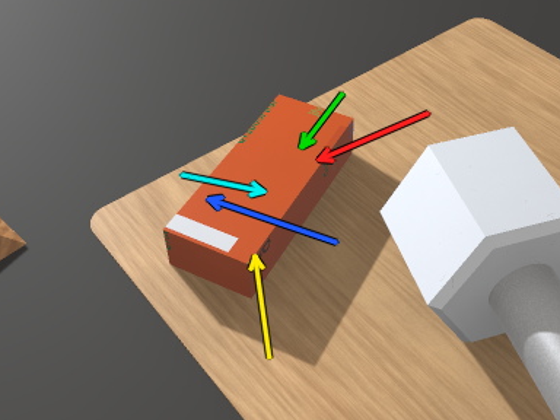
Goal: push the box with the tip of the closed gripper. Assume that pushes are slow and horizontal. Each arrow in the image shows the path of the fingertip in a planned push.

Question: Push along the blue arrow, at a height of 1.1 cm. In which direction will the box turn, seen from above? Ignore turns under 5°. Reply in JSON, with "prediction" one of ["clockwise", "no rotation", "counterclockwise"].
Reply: {"prediction": "clockwise"}
